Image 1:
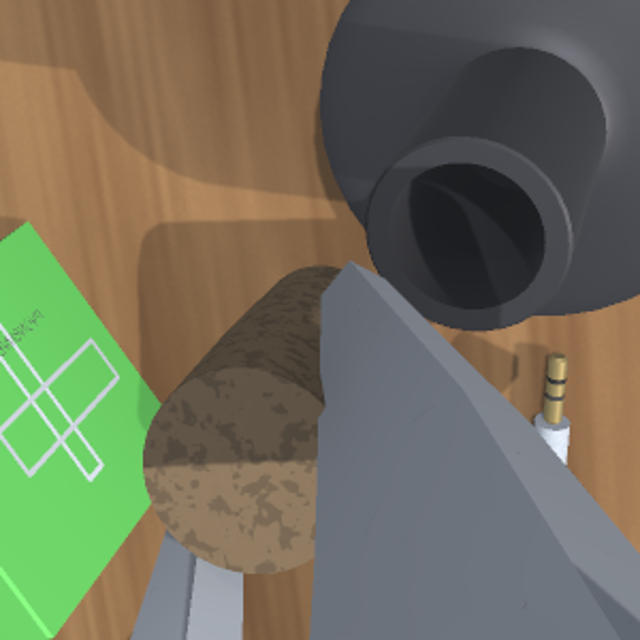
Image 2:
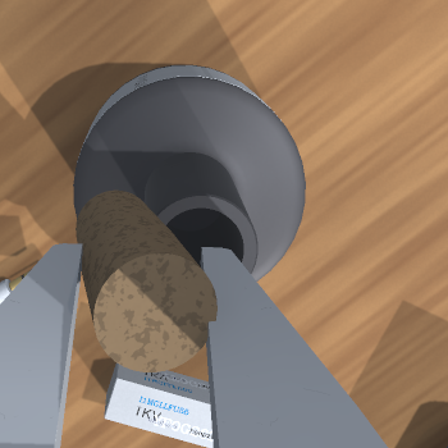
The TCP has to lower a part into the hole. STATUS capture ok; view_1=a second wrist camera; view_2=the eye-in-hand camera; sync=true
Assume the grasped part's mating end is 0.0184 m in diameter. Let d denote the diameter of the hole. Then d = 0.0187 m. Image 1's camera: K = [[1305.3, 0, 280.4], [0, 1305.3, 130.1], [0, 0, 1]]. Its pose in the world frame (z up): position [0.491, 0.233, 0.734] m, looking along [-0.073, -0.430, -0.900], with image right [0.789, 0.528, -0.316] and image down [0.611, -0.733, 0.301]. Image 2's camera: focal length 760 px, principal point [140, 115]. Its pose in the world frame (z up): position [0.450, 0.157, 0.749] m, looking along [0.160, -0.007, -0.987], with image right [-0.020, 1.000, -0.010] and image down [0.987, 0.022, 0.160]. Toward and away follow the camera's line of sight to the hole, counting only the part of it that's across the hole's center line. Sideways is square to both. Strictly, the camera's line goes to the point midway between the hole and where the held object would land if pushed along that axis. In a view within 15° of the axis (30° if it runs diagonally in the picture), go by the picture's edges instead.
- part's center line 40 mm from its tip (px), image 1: [251, 463]
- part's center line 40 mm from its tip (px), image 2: [153, 308]
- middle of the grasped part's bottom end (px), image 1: [323, 330]
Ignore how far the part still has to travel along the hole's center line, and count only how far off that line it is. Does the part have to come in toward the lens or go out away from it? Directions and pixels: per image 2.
out
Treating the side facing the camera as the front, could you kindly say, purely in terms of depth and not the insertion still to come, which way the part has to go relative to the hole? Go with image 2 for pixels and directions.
Toward the back
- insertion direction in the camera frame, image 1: [0.32, -0.30, 0.90]
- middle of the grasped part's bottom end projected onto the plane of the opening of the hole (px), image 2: [115, 219]
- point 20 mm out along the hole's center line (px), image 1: [429, 308]
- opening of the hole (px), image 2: [200, 249]
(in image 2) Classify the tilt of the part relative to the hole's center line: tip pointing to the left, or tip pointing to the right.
left
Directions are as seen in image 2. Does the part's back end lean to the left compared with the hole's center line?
no
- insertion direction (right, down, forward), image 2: [0.01, -0.16, 0.99]
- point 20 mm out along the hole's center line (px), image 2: [207, 285]
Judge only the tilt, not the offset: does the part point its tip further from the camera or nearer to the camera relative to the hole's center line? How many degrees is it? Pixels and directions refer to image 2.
nearer, 1°
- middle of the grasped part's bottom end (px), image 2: [114, 227]
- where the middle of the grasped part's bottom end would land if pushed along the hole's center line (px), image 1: [337, 309]
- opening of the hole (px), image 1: [465, 237]
